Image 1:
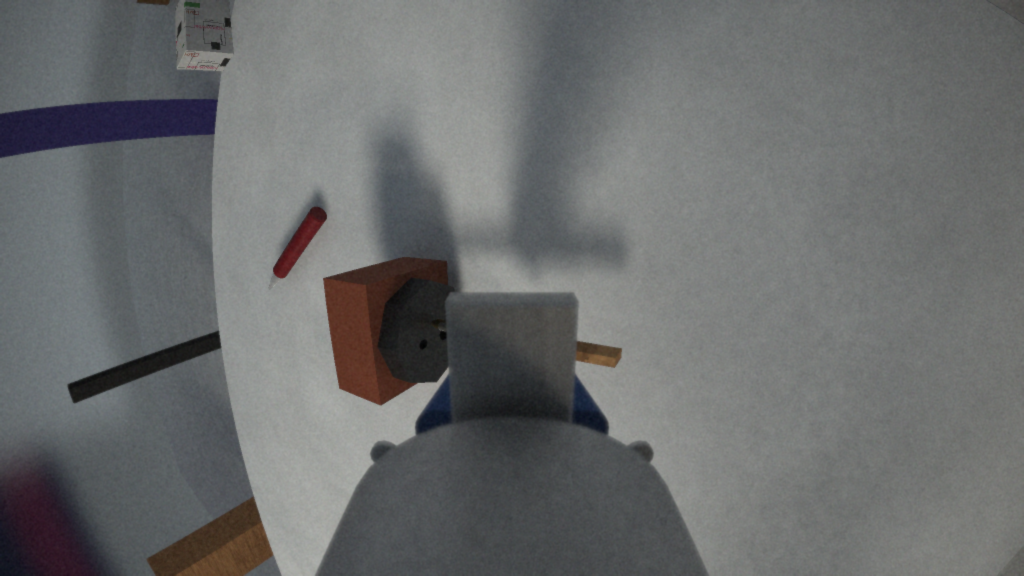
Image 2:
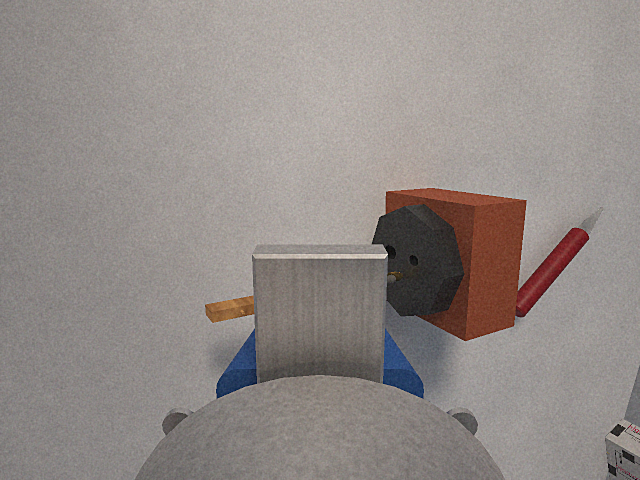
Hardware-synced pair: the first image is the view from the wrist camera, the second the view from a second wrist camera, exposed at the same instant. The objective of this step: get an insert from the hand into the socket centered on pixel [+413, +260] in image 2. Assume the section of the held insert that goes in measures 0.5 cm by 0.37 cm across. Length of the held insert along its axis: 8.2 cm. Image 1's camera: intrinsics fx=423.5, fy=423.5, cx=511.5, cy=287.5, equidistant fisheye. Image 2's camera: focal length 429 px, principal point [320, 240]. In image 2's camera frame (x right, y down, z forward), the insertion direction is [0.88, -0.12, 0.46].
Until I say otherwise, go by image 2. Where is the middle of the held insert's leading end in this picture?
[401, 275]
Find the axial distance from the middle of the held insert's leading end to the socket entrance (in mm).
0.7 mm
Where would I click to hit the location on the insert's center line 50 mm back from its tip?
[295, 296]
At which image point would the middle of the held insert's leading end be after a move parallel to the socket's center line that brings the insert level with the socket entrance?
[402, 275]
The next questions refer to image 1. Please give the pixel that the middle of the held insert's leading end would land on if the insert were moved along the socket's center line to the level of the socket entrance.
[431, 322]
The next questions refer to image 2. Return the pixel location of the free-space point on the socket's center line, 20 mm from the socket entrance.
[373, 267]
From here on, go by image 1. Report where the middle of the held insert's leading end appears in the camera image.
[433, 322]
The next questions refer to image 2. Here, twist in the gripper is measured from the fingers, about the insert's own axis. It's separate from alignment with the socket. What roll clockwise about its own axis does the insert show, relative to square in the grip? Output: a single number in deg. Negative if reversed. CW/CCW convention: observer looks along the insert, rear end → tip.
-3
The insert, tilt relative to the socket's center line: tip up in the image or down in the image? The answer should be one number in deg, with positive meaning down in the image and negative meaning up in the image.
0
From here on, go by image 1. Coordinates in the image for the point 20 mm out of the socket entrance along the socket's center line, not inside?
[461, 353]
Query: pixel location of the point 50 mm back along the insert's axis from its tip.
[536, 343]
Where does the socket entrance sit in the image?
[423, 344]
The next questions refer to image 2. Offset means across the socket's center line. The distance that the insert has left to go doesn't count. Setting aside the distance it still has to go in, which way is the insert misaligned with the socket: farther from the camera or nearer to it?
Farther
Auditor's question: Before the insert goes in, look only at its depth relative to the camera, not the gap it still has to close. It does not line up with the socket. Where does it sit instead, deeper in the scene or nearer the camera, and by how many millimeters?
Deeper in the scene, 9.2 mm
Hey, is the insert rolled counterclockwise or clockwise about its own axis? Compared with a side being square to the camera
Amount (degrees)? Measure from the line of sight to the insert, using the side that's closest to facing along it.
Hard to tell from this view: somewhere between 30° clockwise and 0°. A closer look or another angle would help.
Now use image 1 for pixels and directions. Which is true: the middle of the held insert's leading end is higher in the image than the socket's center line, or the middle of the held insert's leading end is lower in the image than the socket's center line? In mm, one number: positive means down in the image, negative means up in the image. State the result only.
-10.2
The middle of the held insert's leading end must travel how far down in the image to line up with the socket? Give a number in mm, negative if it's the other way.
10.2
